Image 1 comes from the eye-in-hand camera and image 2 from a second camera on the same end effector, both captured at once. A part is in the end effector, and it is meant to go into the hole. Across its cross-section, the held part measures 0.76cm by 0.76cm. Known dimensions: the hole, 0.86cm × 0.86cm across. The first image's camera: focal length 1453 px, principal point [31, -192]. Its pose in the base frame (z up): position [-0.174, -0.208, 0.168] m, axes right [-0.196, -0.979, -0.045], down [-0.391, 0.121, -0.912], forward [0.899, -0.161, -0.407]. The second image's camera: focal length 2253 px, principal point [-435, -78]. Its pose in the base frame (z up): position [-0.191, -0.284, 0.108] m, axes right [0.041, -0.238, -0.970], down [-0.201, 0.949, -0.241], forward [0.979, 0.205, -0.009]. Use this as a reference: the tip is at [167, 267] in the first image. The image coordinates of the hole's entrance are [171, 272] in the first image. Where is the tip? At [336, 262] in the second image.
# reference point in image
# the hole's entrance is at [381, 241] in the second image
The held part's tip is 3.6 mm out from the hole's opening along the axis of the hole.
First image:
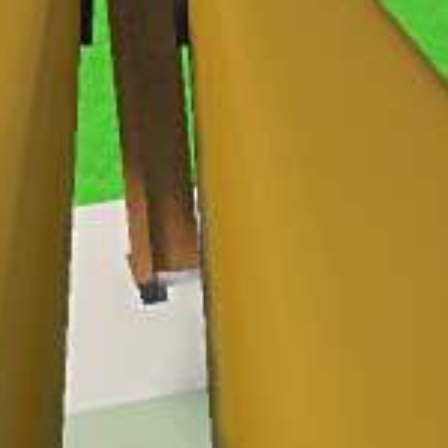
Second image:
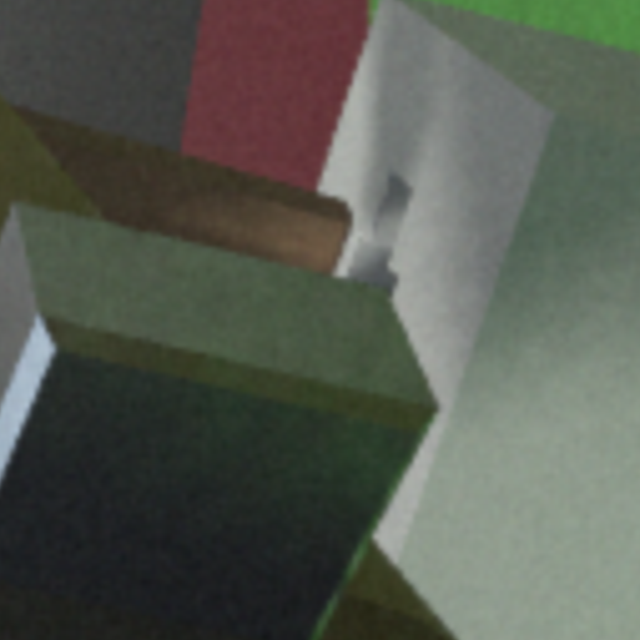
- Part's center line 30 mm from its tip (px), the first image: [144, 18]
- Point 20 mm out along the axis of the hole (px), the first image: [169, 131]
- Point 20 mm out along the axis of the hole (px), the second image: [92, 169]
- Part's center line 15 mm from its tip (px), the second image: [110, 195]
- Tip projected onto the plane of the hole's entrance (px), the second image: [389, 275]
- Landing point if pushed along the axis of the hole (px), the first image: [167, 292]
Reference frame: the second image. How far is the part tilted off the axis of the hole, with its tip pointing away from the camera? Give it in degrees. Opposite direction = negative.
-13
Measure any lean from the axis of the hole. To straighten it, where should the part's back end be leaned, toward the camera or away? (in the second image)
It should be leaned toward the camera.
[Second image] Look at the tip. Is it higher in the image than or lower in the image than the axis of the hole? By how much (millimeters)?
Lower, 2.1 mm
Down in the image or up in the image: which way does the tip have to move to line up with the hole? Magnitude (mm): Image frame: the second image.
Up, 2.1 mm
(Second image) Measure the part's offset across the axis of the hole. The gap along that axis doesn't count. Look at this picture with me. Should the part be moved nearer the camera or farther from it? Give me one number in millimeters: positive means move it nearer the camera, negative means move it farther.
-2.6 mm
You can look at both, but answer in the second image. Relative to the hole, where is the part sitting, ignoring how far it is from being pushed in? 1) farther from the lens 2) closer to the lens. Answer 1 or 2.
2
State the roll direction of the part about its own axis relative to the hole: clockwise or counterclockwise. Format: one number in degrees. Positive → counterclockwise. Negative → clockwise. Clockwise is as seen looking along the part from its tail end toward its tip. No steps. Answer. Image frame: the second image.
-15
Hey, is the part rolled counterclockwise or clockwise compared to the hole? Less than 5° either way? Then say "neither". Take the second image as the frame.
Clockwise
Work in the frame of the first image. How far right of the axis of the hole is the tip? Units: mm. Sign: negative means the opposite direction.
-0.4
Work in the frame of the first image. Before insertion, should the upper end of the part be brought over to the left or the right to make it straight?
right
